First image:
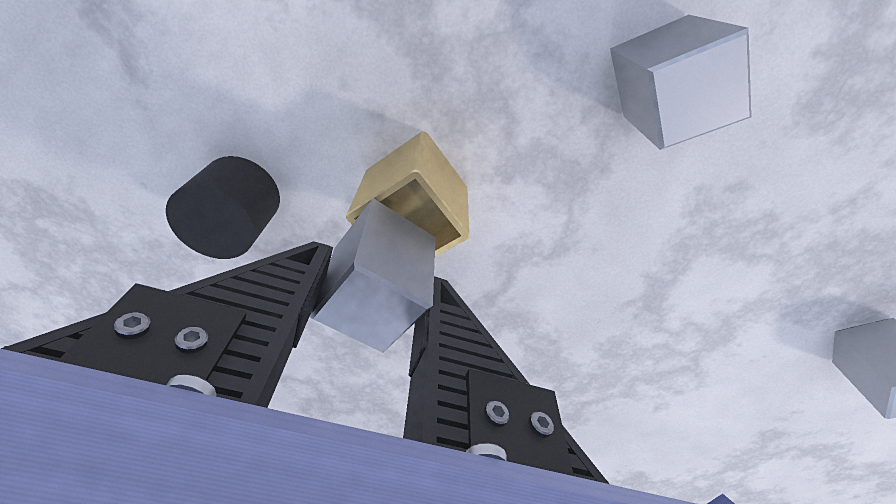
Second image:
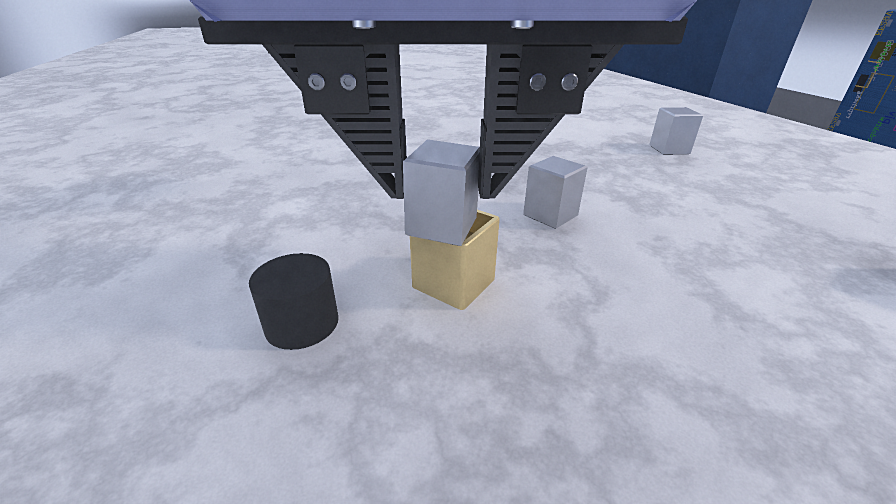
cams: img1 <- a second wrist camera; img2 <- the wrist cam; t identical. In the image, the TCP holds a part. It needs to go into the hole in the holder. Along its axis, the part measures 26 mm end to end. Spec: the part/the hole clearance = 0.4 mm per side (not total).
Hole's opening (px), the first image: [408, 227]
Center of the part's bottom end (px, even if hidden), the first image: [385, 240]
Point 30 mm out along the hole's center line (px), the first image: [392, 309]
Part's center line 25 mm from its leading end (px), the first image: [370, 309]
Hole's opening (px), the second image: [454, 220]
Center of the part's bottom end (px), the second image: [441, 227]
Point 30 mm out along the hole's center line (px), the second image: [456, 134]
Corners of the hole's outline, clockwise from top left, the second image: [415, 223], [447, 202], [493, 217], [463, 241]
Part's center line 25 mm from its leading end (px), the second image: [444, 156]
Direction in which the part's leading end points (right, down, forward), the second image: [-0.03, 0.84, 0.55]
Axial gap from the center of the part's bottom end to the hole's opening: 0 mm
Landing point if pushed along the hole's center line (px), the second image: [441, 228]
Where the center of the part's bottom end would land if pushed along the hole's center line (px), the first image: [385, 239]
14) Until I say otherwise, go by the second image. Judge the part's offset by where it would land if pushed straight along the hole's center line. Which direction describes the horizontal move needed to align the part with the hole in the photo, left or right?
Right
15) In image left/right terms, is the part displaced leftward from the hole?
Yes
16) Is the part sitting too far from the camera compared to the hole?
No
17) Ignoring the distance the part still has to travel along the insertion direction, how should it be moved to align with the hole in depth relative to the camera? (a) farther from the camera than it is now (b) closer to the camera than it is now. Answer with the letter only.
a
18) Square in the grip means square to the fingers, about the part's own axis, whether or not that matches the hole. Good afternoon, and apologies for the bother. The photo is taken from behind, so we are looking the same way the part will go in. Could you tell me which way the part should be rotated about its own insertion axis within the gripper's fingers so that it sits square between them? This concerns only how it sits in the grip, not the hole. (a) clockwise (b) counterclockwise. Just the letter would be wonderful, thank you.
b
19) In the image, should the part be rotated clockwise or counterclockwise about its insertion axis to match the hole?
clockwise
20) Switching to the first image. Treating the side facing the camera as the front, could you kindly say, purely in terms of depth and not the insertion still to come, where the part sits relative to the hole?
Behind it
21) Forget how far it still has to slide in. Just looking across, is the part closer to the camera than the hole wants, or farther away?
farther away
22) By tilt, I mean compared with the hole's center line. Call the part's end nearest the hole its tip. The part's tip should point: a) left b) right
b
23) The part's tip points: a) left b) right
a
